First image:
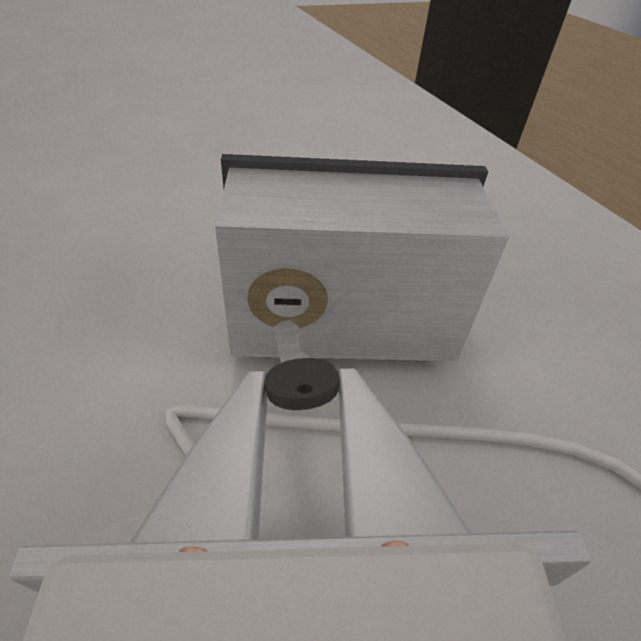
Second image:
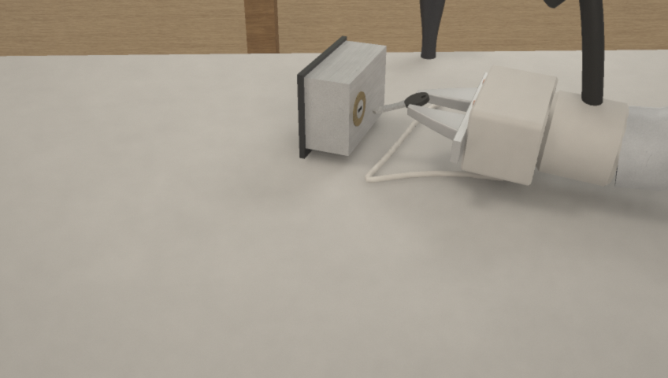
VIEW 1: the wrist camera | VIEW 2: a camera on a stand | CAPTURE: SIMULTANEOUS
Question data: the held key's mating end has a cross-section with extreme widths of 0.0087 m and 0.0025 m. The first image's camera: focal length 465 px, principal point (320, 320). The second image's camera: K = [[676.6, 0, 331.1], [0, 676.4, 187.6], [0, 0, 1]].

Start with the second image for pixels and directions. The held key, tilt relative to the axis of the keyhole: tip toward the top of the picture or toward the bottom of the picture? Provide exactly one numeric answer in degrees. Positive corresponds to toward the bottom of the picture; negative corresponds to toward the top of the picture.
22
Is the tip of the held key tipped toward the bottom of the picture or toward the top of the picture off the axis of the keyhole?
Down
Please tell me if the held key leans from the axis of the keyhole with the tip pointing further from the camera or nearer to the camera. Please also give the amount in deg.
Further, 2°
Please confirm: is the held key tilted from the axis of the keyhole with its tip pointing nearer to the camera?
No
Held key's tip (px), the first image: (286, 323)
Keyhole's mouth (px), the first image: (287, 301)
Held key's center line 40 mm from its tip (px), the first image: (304, 392)
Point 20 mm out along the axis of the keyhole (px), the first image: (285, 345)
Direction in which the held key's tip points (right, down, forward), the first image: [-0.18, -0.42, 0.89]
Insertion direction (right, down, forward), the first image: [-0.02, -0.71, 0.70]
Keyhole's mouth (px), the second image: (360, 109)
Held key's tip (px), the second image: (372, 111)
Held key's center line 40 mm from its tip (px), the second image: (422, 99)
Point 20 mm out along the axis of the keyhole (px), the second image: (384, 113)
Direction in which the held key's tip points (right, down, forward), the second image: [-0.91, 0.19, 0.36]
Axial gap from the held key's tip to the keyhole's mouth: 11 mm
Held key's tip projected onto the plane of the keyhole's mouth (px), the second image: (360, 109)
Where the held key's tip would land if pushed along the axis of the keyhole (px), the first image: (287, 301)
